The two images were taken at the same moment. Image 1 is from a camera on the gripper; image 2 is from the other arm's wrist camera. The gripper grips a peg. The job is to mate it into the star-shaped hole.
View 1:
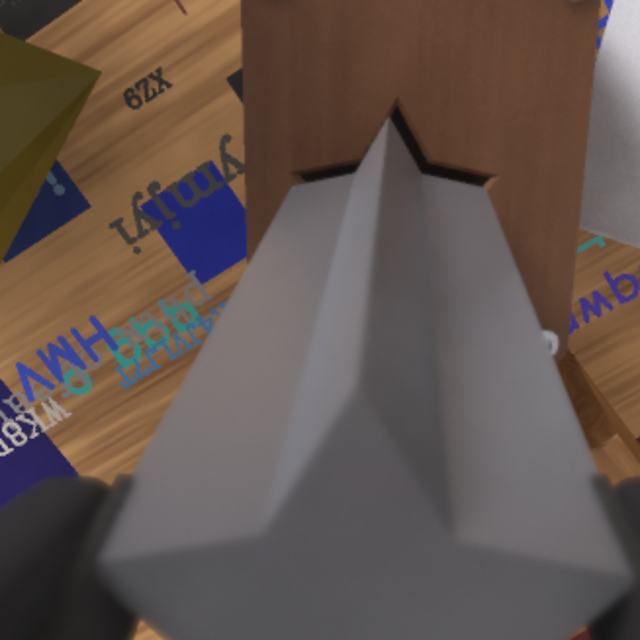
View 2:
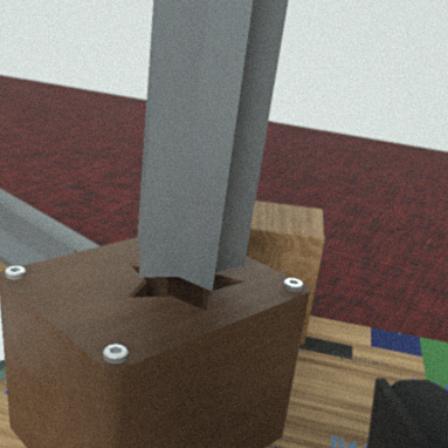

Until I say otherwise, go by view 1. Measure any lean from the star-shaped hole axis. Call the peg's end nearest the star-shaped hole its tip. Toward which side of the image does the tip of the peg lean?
Right

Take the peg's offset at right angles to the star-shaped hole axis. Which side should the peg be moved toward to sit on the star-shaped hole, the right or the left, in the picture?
right
